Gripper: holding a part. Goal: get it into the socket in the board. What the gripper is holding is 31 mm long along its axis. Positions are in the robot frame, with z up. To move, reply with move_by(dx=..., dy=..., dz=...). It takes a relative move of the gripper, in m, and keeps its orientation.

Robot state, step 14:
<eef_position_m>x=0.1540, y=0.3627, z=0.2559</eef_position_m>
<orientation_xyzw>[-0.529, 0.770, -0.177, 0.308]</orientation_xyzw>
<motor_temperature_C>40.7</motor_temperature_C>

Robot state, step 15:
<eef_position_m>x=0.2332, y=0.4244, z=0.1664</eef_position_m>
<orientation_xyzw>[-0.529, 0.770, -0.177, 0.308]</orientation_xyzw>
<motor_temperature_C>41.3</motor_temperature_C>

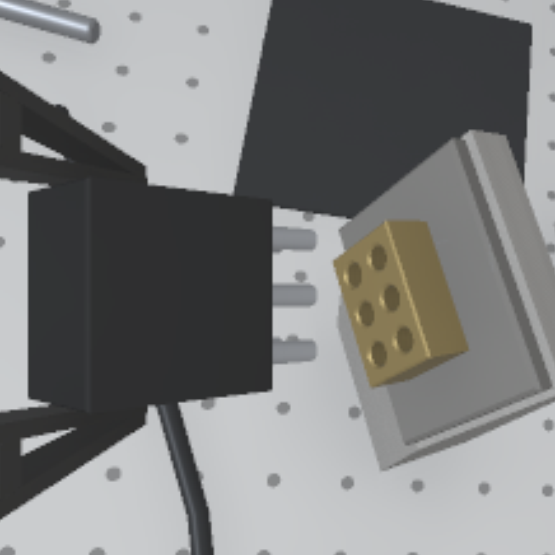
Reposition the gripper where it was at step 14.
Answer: move_by(dx=-0.0792, dy=-0.0617, dz=0.0895)
